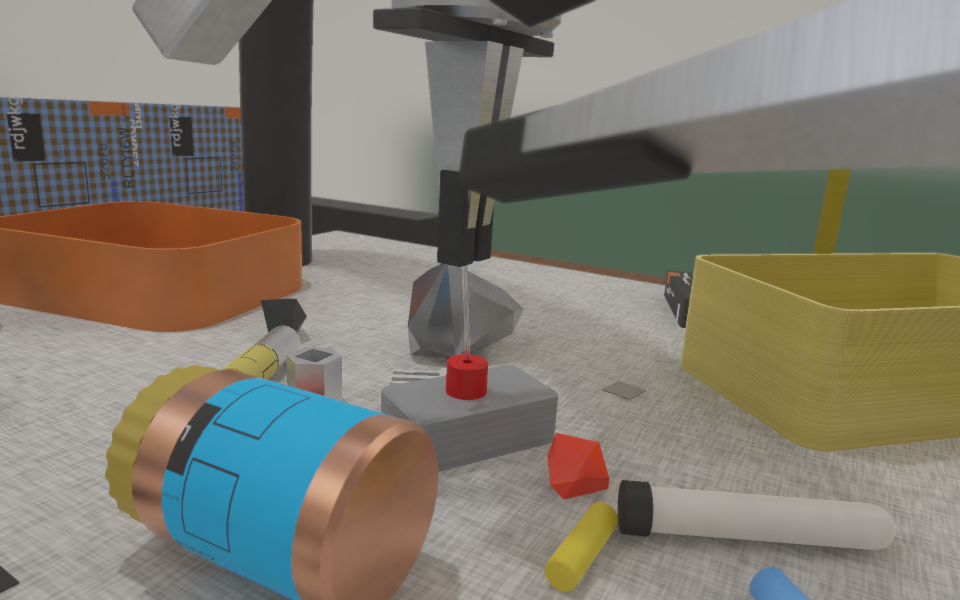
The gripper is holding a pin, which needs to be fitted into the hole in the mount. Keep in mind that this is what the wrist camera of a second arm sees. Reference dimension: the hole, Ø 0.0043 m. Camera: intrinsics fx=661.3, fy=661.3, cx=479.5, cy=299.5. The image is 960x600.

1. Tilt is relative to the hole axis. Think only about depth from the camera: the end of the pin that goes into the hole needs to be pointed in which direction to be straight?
Toward the camera
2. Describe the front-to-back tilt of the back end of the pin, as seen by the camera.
Leaning toward the camera
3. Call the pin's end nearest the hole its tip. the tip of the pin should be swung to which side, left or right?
left
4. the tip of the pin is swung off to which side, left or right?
right
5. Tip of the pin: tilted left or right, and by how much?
Right by 4.4°
